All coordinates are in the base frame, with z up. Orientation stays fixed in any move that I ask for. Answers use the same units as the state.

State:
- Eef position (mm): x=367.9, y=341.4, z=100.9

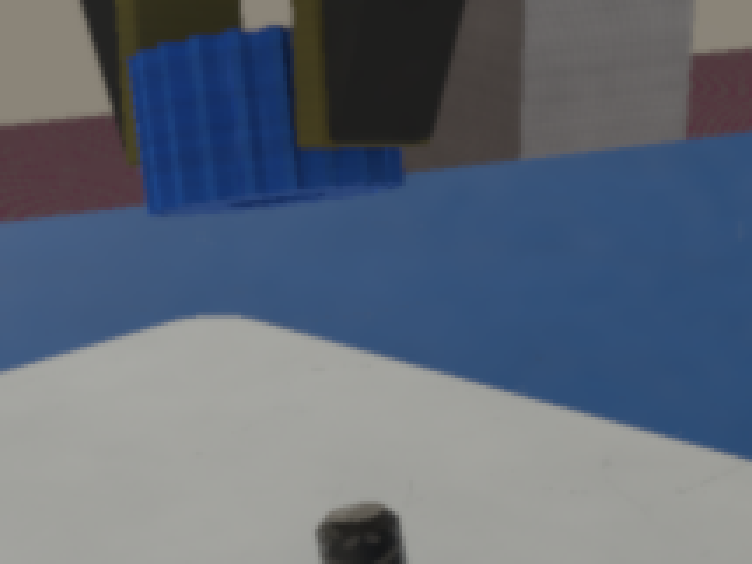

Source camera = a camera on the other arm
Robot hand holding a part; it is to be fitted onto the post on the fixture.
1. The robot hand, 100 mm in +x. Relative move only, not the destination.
x=100.0, y=0.0, z=0.0
